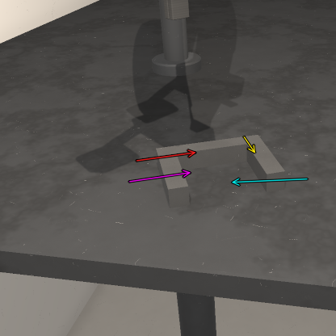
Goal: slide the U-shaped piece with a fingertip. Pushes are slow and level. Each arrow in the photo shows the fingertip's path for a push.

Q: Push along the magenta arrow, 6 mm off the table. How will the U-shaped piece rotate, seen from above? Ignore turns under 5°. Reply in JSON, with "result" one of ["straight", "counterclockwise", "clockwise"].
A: {"result": "straight"}
